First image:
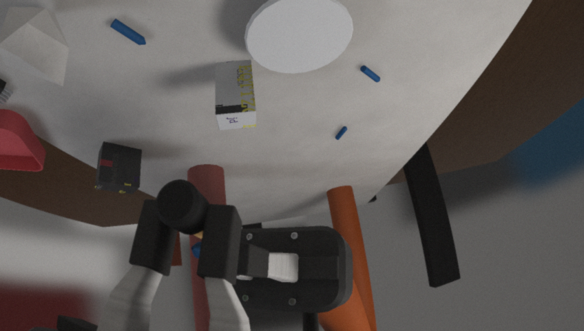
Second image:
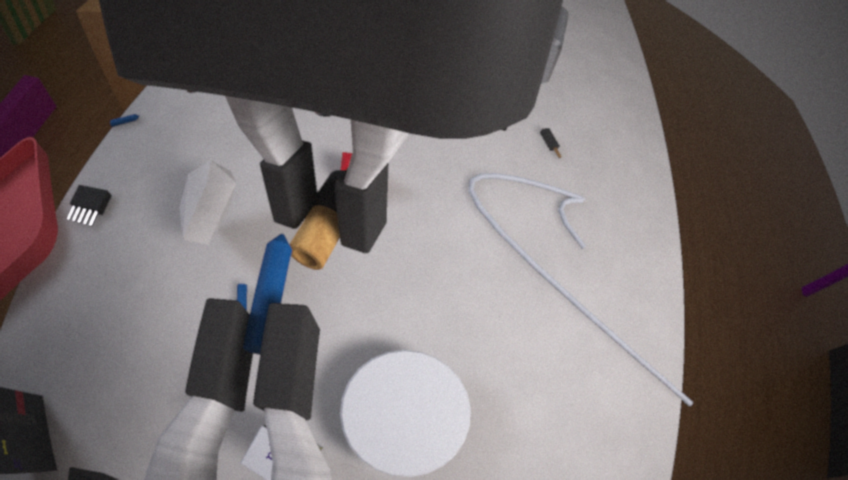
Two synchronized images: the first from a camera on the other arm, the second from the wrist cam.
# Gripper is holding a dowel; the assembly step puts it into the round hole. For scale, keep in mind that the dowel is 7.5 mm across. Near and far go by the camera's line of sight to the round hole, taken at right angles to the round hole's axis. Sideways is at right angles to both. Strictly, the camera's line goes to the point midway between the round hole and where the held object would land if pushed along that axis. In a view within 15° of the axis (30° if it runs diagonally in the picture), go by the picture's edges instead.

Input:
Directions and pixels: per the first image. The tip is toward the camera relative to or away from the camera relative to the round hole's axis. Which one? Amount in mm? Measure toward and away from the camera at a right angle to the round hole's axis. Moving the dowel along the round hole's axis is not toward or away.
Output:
0 mm
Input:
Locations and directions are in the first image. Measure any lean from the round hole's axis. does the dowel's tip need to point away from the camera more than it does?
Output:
no
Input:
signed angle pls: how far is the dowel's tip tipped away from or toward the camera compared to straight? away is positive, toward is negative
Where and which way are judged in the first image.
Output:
+18.4°
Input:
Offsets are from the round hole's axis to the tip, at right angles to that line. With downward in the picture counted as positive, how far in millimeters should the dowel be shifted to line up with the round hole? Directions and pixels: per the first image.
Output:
-11 mm
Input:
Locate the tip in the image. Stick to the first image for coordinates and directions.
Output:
[192, 248]
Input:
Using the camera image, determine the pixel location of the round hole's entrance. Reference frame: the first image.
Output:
[205, 224]
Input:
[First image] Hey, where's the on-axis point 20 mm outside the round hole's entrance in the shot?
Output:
[217, 233]
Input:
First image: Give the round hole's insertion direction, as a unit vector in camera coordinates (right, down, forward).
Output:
[0.01, -0.43, -0.90]
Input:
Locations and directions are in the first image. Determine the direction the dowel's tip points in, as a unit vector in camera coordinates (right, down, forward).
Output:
[-0.32, -0.43, -0.84]
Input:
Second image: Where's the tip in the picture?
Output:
[282, 235]
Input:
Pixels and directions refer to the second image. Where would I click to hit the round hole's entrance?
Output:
[304, 258]
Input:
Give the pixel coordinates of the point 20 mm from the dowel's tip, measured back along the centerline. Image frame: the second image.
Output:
[267, 298]
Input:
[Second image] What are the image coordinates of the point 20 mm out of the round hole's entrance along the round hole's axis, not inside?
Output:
[272, 315]
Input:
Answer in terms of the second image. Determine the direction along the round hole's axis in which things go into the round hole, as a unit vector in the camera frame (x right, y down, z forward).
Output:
[0.33, -0.78, 0.54]
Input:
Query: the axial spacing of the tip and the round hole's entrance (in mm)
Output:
0 mm
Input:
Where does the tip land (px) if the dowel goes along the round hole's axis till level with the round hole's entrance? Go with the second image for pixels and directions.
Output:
[283, 234]
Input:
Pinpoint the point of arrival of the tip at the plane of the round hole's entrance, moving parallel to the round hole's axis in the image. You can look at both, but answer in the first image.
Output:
[192, 247]
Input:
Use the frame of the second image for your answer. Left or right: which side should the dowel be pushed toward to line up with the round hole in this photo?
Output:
right
